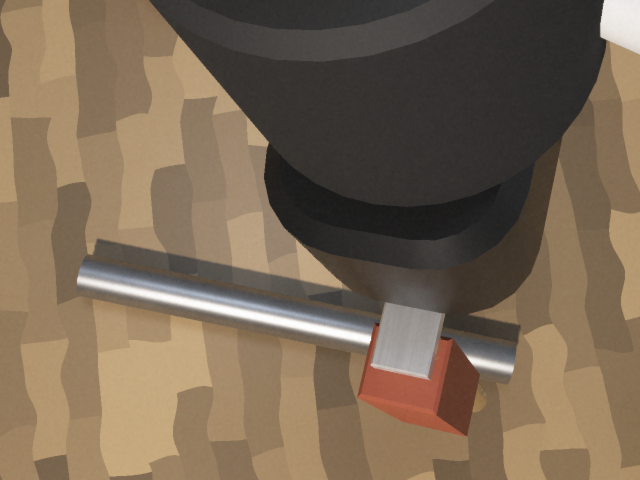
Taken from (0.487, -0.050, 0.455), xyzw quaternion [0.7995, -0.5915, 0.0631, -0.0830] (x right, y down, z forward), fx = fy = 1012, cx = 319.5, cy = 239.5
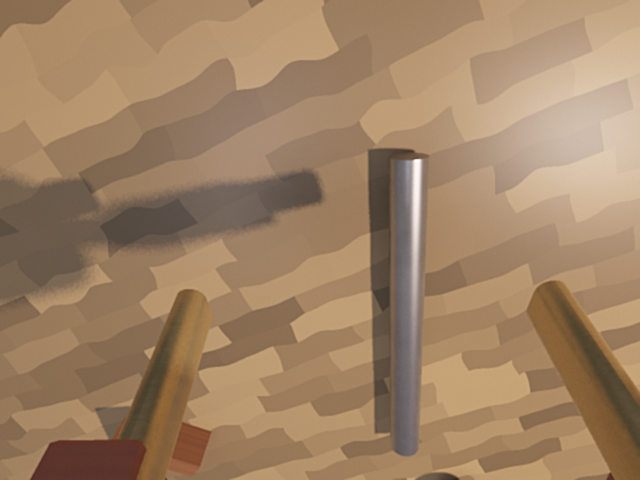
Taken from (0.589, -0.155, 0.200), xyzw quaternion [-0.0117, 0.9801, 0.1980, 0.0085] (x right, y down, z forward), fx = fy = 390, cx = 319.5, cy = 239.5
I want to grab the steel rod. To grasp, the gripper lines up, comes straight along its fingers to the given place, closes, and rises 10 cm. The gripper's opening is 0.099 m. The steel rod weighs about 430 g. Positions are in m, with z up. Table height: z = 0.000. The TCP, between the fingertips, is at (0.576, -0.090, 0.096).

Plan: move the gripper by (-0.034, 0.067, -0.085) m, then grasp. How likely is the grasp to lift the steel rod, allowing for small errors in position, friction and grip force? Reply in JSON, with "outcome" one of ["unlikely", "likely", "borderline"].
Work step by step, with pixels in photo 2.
Open fingertips: (319, 326) and (492, 322)
Their height above the table: 0.010 m
Way in: clear.
The fingers overlap it by 0.011 m from their tips.
Width at the pads: 0.018 m
Once gripped, the pads press on it about 5° from head-on.
Weight: about 430 g
Center of mass: (406, 323)
The pads can hold that.
Answer: {"outcome": "likely"}

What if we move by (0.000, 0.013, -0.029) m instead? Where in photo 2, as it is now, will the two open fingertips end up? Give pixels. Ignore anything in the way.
(234, 294) and (487, 289)

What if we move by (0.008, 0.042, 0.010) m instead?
(187, 430) and (489, 427)

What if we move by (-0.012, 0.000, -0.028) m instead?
(261, 267) and (526, 261)

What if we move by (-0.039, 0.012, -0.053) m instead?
(330, 267) and (555, 262)
